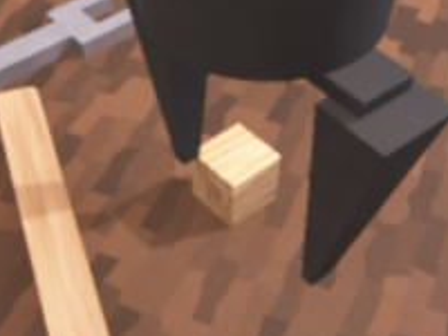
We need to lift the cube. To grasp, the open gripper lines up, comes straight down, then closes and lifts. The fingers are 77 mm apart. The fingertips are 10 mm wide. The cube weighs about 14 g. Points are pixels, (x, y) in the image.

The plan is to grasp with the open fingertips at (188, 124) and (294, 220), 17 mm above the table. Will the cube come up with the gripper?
Yes.
